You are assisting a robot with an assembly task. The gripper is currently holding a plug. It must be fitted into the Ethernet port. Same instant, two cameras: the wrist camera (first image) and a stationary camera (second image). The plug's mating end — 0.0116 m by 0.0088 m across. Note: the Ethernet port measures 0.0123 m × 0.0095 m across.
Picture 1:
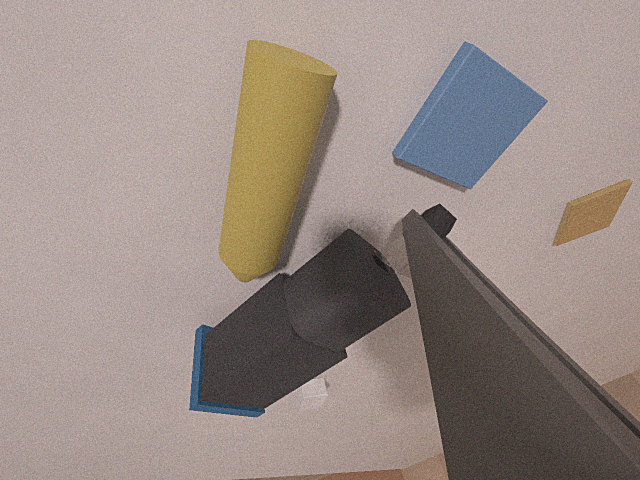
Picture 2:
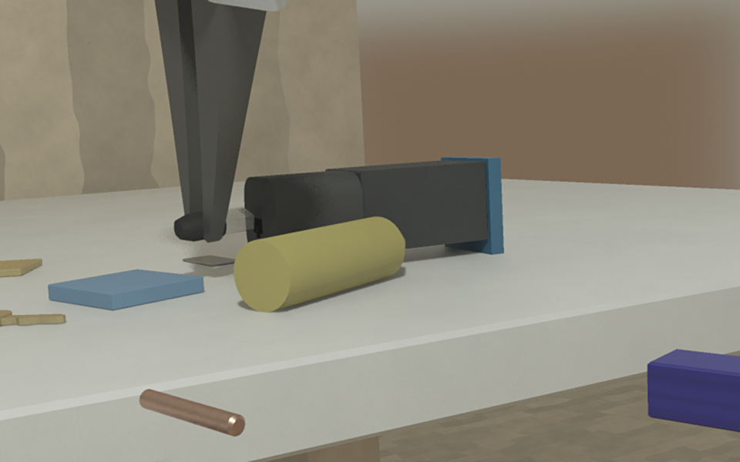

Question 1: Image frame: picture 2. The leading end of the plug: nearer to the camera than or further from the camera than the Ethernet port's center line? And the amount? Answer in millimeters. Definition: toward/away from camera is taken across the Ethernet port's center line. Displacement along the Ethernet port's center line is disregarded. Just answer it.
Nearer, 1 mm

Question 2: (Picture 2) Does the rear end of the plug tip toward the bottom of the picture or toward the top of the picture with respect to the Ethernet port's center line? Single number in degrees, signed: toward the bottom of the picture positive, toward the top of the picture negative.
4.3

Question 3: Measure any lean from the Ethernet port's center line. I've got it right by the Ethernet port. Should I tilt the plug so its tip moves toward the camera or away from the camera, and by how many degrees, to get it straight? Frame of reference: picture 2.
Tip toward the camera, 6.6°

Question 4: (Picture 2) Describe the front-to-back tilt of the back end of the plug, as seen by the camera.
Leaning toward the camera

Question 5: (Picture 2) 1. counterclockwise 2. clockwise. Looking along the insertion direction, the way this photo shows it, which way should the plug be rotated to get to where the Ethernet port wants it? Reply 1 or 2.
1

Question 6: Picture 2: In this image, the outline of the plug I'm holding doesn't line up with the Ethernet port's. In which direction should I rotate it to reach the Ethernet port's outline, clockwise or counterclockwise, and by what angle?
Counterclockwise, 18.7°.

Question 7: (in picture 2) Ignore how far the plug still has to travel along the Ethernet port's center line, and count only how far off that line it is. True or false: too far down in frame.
False

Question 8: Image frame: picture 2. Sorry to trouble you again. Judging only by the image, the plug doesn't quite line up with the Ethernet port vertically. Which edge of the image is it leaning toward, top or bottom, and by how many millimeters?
Top, 4 mm

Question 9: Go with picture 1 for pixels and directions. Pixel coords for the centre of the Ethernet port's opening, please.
[380, 264]

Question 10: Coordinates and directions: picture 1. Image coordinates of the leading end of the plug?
[390, 265]

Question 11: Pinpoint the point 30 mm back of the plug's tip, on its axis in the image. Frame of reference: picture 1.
[438, 220]

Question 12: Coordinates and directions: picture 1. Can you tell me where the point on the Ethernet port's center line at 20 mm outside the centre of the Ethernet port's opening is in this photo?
[413, 239]

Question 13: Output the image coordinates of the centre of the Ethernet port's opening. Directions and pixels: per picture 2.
[257, 225]

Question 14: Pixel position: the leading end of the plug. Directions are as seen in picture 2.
[248, 217]

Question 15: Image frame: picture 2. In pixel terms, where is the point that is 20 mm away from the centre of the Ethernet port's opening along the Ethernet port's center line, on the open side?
[217, 229]

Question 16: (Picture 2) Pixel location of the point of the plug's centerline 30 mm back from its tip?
[190, 227]

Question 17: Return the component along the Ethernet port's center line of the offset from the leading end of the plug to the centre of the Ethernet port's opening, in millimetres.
4 mm

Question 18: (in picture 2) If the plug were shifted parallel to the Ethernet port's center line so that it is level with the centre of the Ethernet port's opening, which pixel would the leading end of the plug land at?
[257, 216]

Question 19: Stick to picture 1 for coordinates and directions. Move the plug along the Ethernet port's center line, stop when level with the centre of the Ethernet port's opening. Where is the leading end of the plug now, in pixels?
[383, 270]
